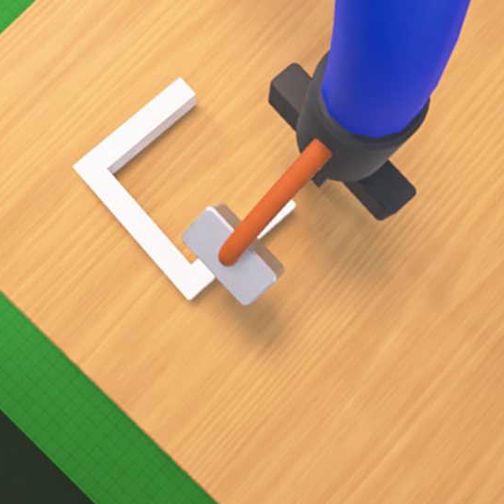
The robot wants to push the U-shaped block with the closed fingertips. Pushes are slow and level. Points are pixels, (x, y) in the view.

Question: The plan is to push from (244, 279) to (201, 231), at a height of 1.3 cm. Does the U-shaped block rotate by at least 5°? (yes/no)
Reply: no
